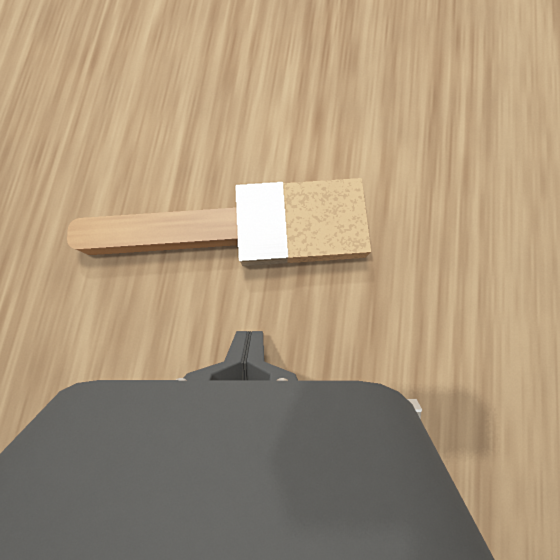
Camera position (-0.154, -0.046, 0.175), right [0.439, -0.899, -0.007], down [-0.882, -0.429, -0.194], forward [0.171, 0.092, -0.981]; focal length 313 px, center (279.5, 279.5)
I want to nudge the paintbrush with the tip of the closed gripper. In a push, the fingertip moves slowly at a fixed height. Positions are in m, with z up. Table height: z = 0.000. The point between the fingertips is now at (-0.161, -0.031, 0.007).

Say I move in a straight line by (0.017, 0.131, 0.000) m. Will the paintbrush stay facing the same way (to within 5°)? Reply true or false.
false
